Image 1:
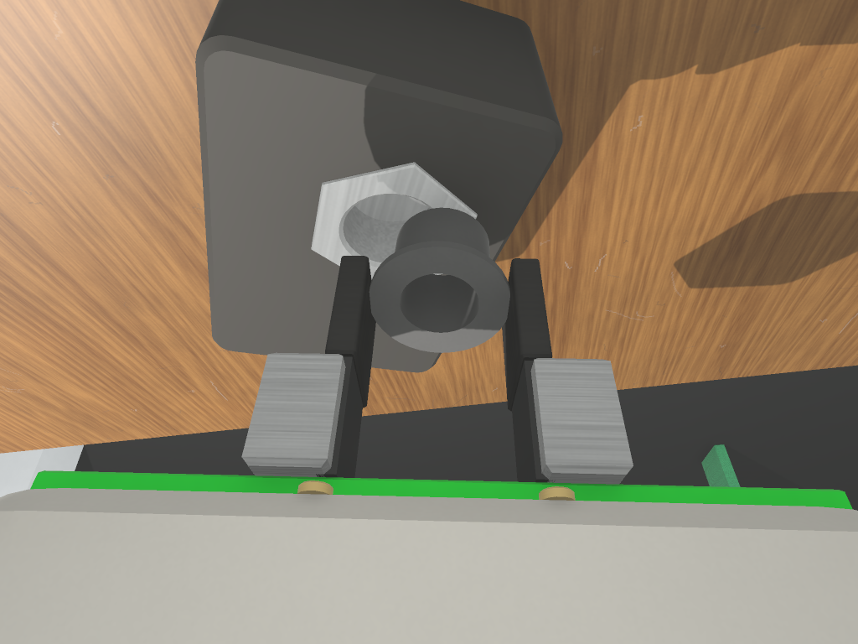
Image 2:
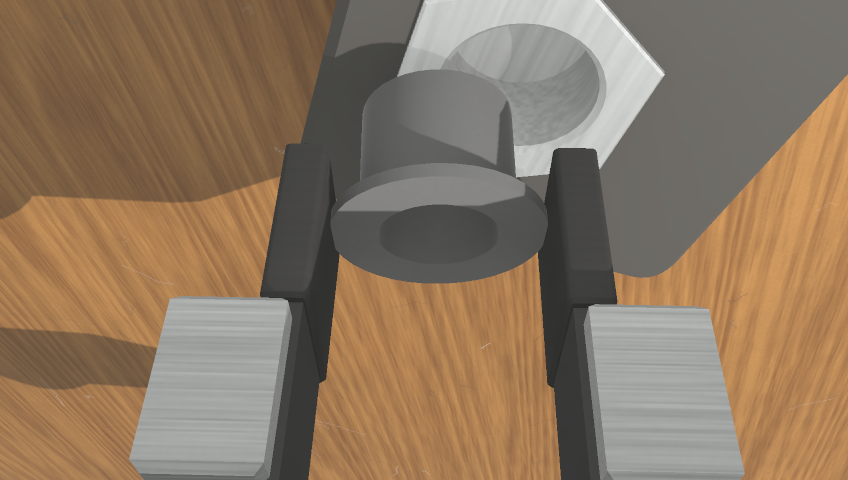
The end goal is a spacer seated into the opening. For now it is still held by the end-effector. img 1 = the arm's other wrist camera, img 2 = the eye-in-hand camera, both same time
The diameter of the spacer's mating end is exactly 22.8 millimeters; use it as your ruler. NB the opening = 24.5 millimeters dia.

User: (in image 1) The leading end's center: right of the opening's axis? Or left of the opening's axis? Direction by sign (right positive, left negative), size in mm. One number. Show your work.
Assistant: Leading end at (442, 247), opening at (391, 234)
Gap along the axis ≈ 5.9 mm
Pushed straight in, it lands at (441, 230)
Its miss has a component of 49.8 px right
Scale that way ≈ 3.97 px/mm
Offset = 49.8 / 3.97 = 12.5 mm
Answer: +12.5
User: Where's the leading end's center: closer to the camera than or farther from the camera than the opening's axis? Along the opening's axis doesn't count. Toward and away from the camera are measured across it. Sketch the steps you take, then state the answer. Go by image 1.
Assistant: Image 1: leading end at (442, 247), opening at (391, 234)
Image 2: leading end at (437, 118), opening at (520, 94)
Let g be the gap along the axis, d the offset away from image 1's camera, and s the offset to the right in image 1
s ≈ 12.6 mm
In image 1 it looks 3.1 mm out along the axis: 0.71 g + 0.7 d - 0.05 s = 3.1
In image 2 it looks 3.7 mm out along the axis: 0.65 g - 0.76 d - 0.05 s = 3.7
Solving: g = 5.9 mm, d = -0.7 mm
Answer: closer
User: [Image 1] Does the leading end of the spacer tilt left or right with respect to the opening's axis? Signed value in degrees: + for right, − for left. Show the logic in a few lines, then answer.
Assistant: Leading end at (442, 247)
20 mm back along its center line: (439, 302)
If it were straight, that would be at (447, 313)
The difference has a component of 8.1 px left
At about 4.53 px/mm, that's 8.1 / 4.53 = 1.8 mm
Its back end leans asin(1.8 / 20) = 5° that way, so its leading end points right
Answer: +5
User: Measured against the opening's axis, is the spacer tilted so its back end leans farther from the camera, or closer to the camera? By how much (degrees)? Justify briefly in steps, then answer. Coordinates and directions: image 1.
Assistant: If it were straight, the spacer would be seen about 47° from end-on
It's seen about 36° from end-on
Its back end leans 47 - 36 = 11° closer to the camera, so its leading end points farther from the camera
Answer: closer, 11°
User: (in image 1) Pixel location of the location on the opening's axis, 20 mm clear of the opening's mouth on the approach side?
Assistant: (391, 296)
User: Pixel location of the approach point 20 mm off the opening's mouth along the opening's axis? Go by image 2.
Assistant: (518, 187)
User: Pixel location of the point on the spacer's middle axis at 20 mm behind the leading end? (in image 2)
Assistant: (438, 232)
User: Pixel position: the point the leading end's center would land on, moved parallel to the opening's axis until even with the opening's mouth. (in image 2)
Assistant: (439, 93)
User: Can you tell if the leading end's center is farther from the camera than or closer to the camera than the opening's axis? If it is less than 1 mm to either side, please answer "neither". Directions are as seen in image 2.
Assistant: neither
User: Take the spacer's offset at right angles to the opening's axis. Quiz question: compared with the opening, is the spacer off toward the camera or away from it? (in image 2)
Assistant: Away from it
